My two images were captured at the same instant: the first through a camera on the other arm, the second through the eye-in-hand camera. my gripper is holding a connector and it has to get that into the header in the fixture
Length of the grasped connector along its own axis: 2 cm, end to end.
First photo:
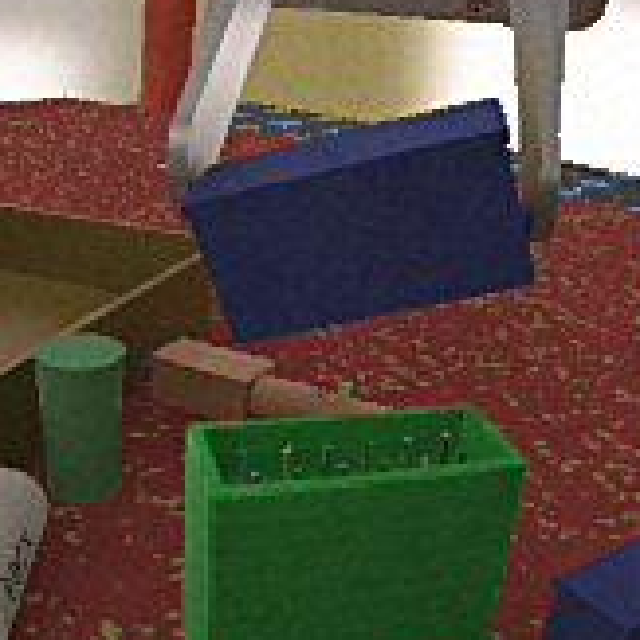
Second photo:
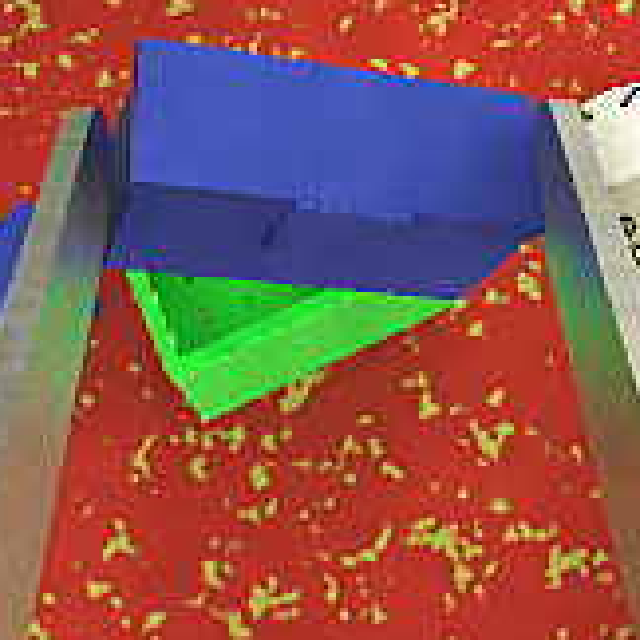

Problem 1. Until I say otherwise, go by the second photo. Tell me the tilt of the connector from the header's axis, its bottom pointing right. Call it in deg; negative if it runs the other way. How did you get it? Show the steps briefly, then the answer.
Bottom at (285, 223)
20 mm back along its center line: (348, 135)
If it were straight, that would be at (277, 160)
The difference has a component of 73.1 px right
At about 10.7 px/mm, that's 73.1 / 10.7 = 6.8 mm
Its top leans asin(6.8 / 20) = 20° that way, so its bottom points left
Final answer: -20

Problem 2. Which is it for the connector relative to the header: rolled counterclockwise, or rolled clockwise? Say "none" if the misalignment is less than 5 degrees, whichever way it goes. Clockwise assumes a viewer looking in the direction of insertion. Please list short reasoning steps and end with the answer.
Across its bottom, its midline runs from (106, 203) to (450, 241)
Matched to the header, that would run from (118, 276) to (429, 177)
So it's rolled about 24° clockwise
Final answer: clockwise

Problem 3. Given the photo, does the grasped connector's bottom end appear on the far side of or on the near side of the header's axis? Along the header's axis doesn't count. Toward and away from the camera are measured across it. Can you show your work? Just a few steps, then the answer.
The second photo: bottom at (285, 223), header at (301, 236)
The first photo: bottom at (384, 290), header at (357, 444)
Let g be the gap along the axis, d the offset away from the second photo's camera, and s the offset to the right in the second photo
s ≈ -1.7 mm
In the second photo it looks 1.6 mm out along the axis: 0.28 g + 0.96 d + 0.02 s = 1.6
In the first photo it looks 20.5 mm out along the axis: 0.88 g - 0.47 d - 0.03 s = 20.5
Solving: g = 20.9 mm, d = -4.4 mm
Final answer: near side

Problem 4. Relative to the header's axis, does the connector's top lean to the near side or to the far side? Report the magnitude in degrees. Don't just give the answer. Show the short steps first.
Bottom at (285, 223)
20 mm back along its center line: (348, 135)
If it were straight, that would be at (277, 160)
The difference has a component of 23.0 px to the far side
At about 10.04 px/mm, that's 23.0 / 10.04 = 2.3 mm
Its top leans asin(2.3 / 20) = 7° that way, so its bottom points to the near side
Final answer: far side, 7 degrees
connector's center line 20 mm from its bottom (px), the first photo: (343, 149)
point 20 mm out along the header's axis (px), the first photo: (371, 306)
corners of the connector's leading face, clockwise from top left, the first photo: (253, 295), (524, 237), (537, 284), (234, 346)
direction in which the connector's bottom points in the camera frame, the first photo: [0.30, 0.88, 0.36]
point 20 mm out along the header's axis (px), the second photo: (297, 186)
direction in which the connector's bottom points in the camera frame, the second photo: [-0.30, 0.51, 0.81]
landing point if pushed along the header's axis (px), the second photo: (291, 271)
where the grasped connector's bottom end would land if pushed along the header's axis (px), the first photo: (368, 431)
